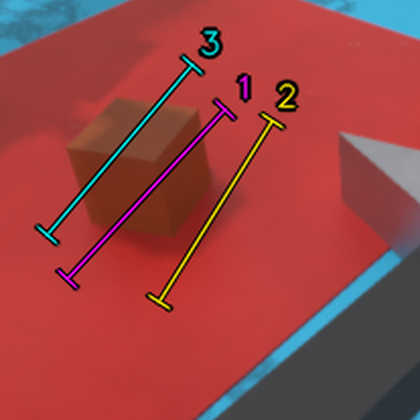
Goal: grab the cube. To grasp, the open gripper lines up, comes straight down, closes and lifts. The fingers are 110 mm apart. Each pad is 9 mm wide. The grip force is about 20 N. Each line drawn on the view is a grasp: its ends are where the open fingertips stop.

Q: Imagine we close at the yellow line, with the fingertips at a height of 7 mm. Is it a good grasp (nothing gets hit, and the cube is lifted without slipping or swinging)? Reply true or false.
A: false
